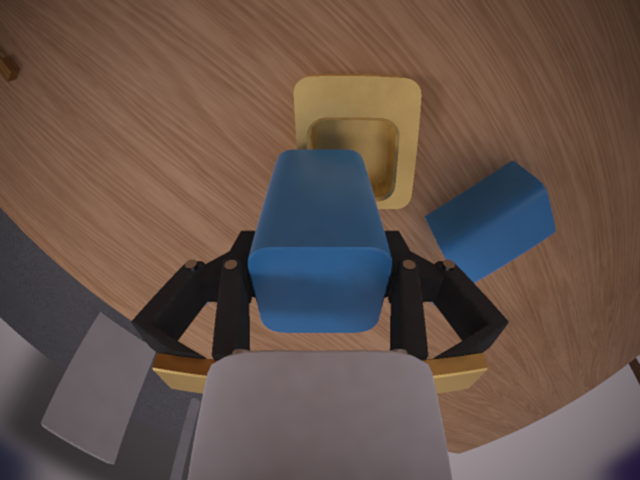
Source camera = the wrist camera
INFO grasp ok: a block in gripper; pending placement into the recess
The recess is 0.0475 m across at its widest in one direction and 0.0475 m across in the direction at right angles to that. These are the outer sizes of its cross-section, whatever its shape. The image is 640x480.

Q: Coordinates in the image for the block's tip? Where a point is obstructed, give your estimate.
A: (320, 187)

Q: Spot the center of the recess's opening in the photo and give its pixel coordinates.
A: (353, 161)

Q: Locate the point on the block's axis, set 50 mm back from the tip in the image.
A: (319, 246)

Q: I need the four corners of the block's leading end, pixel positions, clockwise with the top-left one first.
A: (276, 150), (363, 150), (357, 220), (282, 220)

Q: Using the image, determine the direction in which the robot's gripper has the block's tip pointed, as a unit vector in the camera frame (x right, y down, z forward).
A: [0.00, -0.63, 0.77]

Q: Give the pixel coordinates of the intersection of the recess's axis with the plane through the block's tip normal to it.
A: (354, 166)

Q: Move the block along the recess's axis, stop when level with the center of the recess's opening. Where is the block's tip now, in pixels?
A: (320, 181)

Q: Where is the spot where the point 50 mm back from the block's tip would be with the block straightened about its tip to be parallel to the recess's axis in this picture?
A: (316, 238)

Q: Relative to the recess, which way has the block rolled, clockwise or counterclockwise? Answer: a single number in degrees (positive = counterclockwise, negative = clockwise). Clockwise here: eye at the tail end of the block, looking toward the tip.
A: -2

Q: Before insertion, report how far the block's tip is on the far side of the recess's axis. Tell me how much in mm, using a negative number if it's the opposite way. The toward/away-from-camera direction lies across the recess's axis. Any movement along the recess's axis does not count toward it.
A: 11.3

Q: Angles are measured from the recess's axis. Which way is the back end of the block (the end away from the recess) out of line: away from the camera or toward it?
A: Away from the camera

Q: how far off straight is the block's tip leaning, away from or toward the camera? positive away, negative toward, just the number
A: -4°

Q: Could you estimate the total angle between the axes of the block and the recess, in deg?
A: 5°
